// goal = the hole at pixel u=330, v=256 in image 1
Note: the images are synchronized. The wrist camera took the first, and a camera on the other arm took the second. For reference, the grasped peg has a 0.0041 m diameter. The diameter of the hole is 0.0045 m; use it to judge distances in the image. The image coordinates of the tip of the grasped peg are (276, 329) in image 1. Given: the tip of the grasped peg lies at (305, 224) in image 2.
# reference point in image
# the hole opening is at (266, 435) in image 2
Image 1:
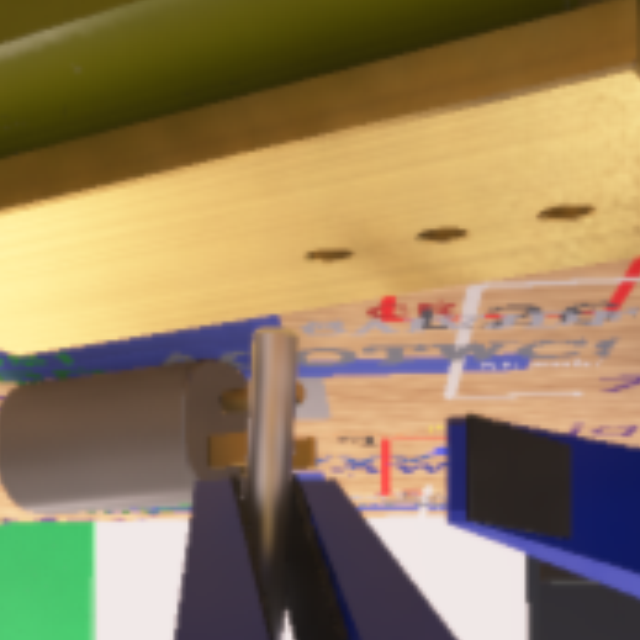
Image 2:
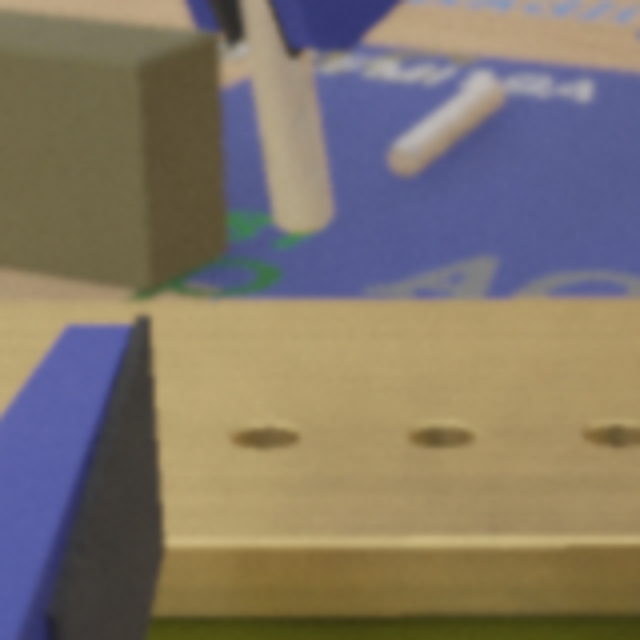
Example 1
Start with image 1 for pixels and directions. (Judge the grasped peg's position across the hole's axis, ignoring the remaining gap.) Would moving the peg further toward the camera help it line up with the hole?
No
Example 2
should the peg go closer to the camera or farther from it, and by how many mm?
farther from the camera, 13 mm
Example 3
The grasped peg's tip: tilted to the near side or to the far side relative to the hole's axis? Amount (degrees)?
near side, 8°
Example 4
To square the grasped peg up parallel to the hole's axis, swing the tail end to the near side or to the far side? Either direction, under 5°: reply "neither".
near side
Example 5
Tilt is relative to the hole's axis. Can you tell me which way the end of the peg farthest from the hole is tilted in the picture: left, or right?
Left
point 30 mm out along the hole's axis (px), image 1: (330, 566)
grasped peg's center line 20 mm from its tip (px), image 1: (264, 556)
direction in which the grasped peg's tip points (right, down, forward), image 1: [0.04, -0.99, -0.09]
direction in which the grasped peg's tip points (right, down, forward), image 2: [0.12, 0.87, 0.48]
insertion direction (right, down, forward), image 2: [0.01, 0.92, 0.40]
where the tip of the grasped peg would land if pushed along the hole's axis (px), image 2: (309, 362)
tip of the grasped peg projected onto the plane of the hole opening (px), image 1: (276, 215)
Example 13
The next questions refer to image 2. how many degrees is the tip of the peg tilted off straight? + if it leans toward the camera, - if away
-5°
